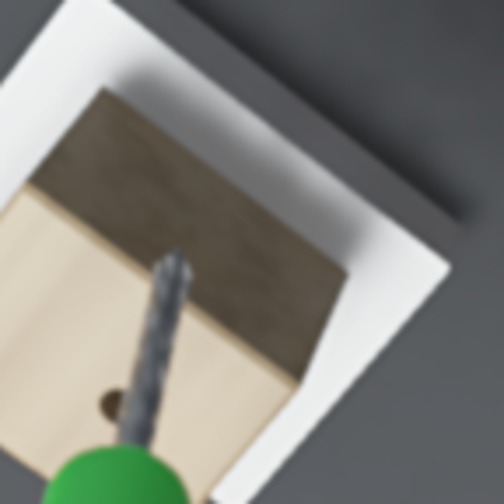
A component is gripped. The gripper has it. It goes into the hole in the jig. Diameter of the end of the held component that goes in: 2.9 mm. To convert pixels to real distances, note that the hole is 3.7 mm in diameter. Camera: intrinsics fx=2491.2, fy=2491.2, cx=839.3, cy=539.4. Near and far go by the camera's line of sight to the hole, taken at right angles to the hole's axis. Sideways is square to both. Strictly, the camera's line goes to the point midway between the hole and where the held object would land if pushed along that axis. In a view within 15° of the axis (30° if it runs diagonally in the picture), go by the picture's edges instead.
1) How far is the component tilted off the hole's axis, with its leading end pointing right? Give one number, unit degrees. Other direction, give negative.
-8

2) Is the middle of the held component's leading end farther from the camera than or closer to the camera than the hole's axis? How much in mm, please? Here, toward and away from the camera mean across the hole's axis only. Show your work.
Leading end at [177, 250], hole at [120, 407]
Gap along the axis ≈ 1.1 mm
Pushed straight in, it lands at [180, 245]
Its miss has a component of 170.4 px closer to the camera
Scale that way ≈ 10.68 px/mm
Offset = 170.4 / 10.68 = 16.0 mm
Answer: 16.0 mm closer

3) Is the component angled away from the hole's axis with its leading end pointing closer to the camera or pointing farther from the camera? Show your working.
Leading end at [177, 250]
30 mm back along its center line: [134, 439]
If it were straight, that would be at [86, 400]
The difference has a component of 13.2 px farther from the camera
At about 12.26 px/mm, that's 13.2 / 12.26 = 1.1 mm
Its tail end leans asin(1.1 / 30) = 2° that way, so its leading end points closer to the camera
Answer: closer

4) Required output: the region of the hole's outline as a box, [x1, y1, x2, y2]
[97, 387, 142, 427]

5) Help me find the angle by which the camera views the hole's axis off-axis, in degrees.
28

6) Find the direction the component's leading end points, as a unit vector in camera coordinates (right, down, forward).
[-0.12, -0.55, 0.83]

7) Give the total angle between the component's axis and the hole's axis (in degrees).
8
